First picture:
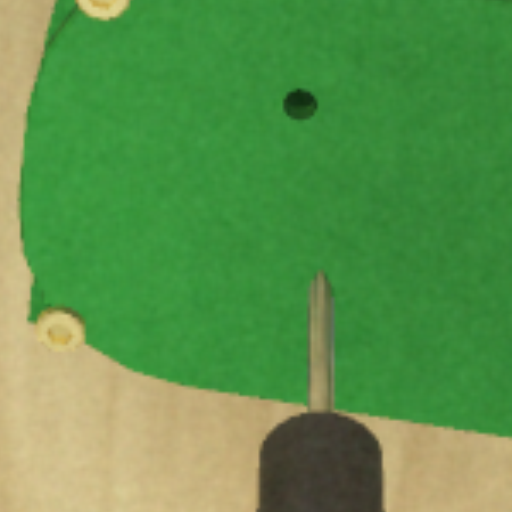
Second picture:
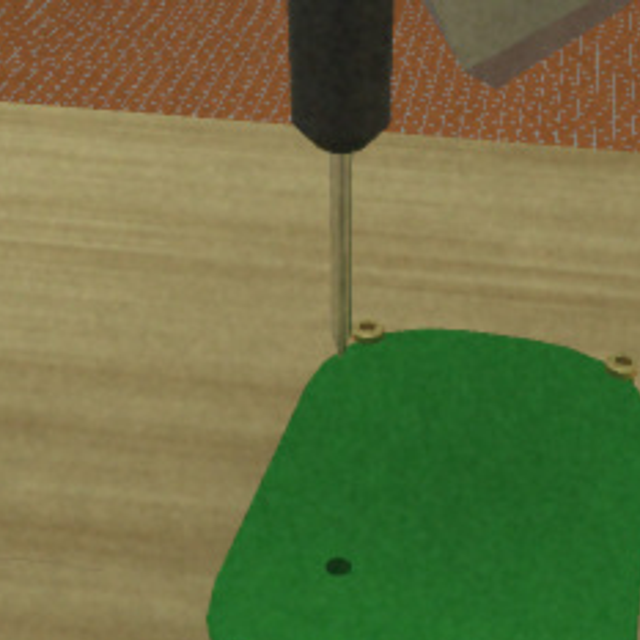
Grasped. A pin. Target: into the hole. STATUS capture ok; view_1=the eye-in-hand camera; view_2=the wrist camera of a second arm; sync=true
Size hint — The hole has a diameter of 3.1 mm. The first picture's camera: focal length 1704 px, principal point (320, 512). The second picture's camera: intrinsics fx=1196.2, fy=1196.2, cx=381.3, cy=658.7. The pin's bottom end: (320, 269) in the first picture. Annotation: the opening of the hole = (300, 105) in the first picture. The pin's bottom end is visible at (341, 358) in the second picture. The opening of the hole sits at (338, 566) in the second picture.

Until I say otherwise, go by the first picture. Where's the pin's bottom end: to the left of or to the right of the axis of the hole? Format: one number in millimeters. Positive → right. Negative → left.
+1.8
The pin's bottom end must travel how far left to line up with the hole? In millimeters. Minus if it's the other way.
+1.8
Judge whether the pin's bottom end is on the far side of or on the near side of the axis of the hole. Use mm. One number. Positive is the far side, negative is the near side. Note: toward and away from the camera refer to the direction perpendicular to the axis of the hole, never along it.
+0.2
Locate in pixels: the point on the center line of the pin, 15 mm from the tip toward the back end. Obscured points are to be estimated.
(320, 385)
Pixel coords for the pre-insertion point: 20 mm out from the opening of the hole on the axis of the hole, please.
(298, 225)
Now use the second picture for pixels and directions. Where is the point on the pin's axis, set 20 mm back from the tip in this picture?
(340, 158)
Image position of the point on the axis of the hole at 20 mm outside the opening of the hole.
(338, 419)
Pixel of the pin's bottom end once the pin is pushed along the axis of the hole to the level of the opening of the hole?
(341, 556)
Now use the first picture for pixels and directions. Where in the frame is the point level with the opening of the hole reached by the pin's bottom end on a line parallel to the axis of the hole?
(320, 107)
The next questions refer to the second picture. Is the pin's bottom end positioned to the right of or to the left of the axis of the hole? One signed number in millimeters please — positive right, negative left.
+0.3
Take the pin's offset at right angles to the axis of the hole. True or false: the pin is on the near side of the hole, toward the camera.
False
